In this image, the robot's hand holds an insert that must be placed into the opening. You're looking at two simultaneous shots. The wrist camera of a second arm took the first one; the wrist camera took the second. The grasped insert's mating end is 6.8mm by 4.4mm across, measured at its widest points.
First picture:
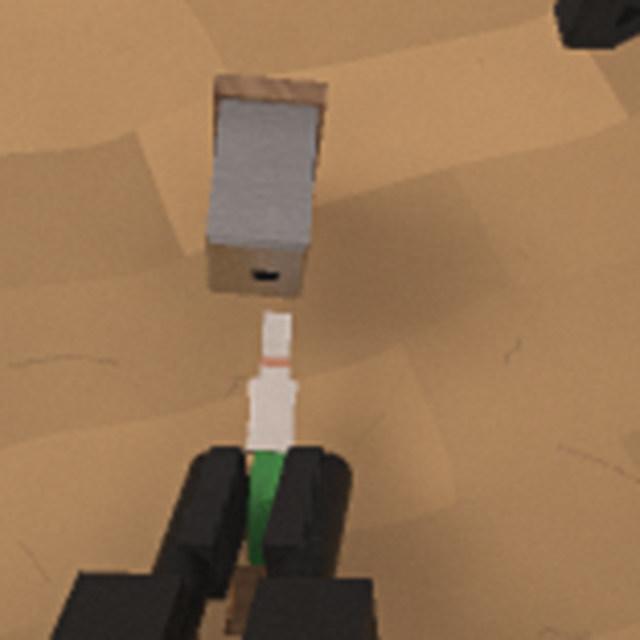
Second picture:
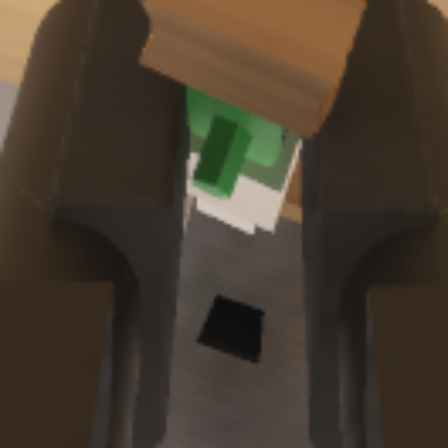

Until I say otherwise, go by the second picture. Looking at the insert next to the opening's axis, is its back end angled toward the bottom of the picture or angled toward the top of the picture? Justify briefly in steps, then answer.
Tip at (232, 200)
50 mm back along its center line: (248, 72)
If it were straight, that would be at (235, 189)
The difference has a component of 117.2 px toward the top of the picture
At about 13.51 px/mm, that's 117.2 / 13.51 = 8.7 mm
Its back end leans asin(8.7 / 50) = 10° that way, so its tip points toward the bottom of the picture
=> Up
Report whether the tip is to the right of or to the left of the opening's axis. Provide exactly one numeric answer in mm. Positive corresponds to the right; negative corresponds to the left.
-0.5
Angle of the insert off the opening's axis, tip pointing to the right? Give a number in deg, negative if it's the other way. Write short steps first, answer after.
Tip at (232, 200)
50 mm back along its center line: (248, 72)
If it were straight, that would be at (235, 189)
The difference has a component of 11.7 px to the right
At about 11.67 px/mm, that's 11.7 / 11.67 = 1.0 mm
Its back end leans asin(1.0 / 50) = 1° that way, so its tip points to the left
=> -1
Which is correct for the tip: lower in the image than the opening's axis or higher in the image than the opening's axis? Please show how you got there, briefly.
Tip at (232, 200), opening at (234, 327)
Gap along the axis ≈ 4.9 mm
Pushed straight in, it lands at (232, 201)
Its miss has a component of 126.1 px toward the top of the picture
Scale that way ≈ 10.77 px/mm
Offset = 126.1 / 10.77 = 11.7 mm
=> Higher
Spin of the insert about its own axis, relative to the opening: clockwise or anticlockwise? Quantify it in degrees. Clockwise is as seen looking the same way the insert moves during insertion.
Clockwise, 5°
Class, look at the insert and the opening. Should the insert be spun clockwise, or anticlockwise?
anticlockwise
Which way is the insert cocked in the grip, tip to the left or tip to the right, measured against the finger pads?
Left
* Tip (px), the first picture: (276, 315)
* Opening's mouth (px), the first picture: (265, 276)
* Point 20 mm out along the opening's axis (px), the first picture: (258, 353)
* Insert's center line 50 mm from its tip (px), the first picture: (265, 519)
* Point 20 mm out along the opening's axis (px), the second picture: (235, 338)
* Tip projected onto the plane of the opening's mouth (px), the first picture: (278, 297)
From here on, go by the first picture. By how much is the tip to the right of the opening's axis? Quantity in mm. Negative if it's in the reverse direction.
3.5
